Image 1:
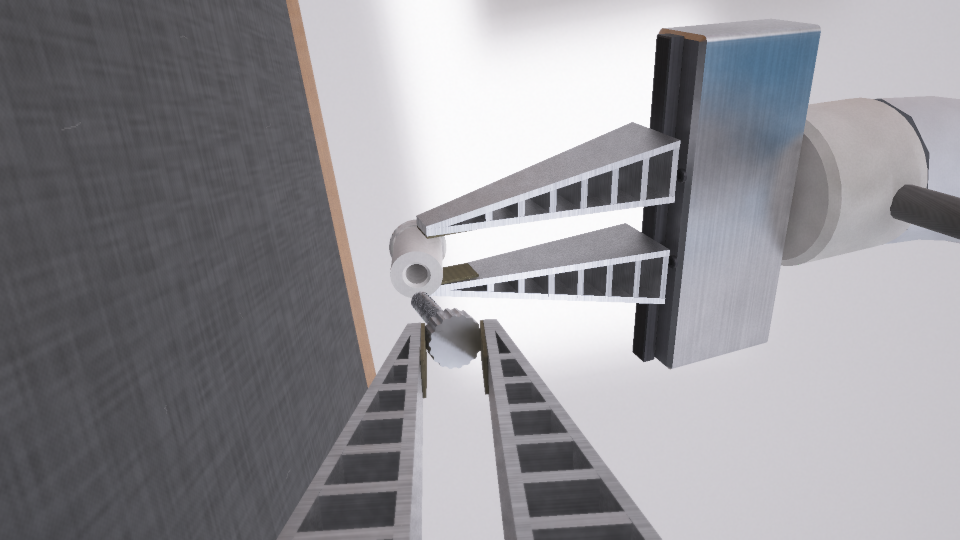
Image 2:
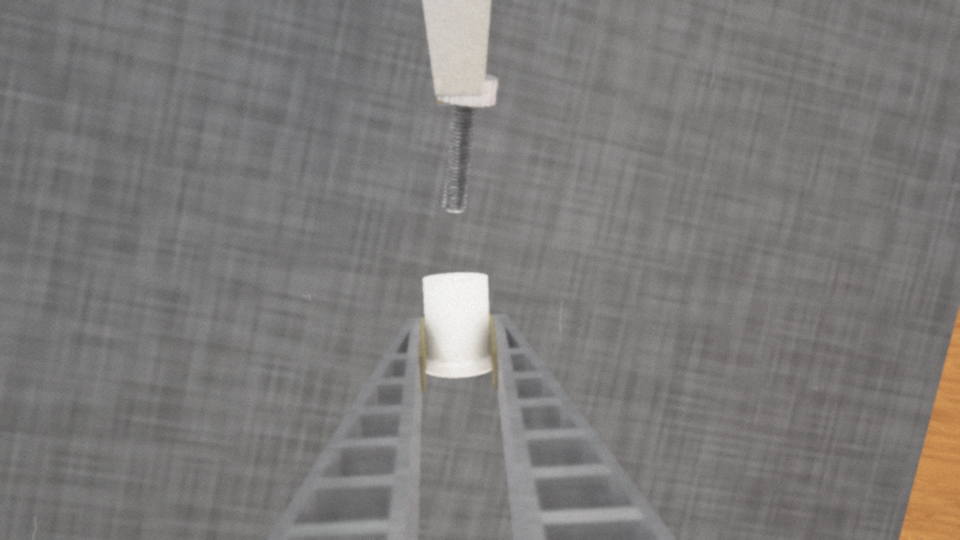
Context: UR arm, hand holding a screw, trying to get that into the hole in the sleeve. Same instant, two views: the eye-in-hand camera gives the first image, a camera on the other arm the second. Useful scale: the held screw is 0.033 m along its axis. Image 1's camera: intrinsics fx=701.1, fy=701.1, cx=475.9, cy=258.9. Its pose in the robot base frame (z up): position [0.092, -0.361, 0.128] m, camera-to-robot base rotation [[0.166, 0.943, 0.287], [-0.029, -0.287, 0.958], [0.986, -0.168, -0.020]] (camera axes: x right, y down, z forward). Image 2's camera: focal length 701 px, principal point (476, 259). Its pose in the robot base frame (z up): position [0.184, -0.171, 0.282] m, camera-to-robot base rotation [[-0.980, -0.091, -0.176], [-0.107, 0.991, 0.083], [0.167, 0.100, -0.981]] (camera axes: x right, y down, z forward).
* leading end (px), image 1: (420, 300)
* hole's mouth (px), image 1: (416, 275)
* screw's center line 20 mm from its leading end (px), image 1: (440, 324)
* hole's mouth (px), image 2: (455, 277)
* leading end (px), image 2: (453, 209)
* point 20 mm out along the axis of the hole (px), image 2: (452, 199)
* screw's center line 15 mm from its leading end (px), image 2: (460, 151)
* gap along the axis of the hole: 0.0177 m
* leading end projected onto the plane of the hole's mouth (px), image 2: (456, 278)
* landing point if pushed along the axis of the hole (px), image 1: (421, 274)

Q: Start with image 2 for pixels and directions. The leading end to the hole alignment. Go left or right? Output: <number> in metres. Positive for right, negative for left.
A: -0.0003

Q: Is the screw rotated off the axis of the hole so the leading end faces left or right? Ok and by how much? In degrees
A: 7.9° left

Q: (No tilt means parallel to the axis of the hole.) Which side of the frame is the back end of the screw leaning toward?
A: Right

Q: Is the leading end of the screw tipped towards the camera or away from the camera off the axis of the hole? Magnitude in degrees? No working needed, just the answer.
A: 17.2° away

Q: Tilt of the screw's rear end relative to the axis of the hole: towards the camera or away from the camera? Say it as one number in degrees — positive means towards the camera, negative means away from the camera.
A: 17.2

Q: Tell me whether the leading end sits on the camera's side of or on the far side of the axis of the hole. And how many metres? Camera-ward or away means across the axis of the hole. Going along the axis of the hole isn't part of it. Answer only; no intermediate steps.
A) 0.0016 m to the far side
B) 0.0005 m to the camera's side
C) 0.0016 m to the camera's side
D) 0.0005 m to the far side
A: C

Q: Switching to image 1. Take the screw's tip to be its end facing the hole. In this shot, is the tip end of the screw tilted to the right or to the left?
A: It's tilted to the left.

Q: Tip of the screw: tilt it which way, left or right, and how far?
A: 16.2° to the right
